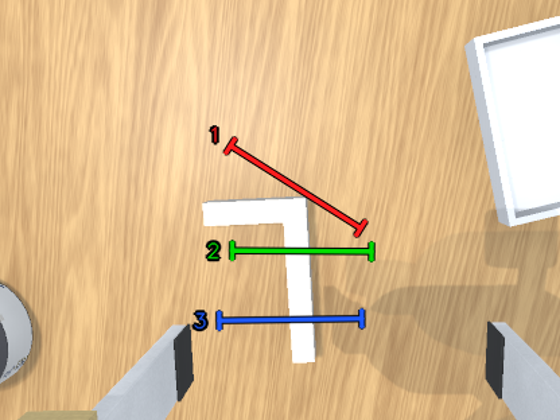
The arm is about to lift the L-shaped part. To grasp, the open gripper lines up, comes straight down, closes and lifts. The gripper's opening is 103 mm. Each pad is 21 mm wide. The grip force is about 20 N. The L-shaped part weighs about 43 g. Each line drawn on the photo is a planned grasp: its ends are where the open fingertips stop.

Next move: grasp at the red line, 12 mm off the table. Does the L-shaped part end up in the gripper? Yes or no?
No
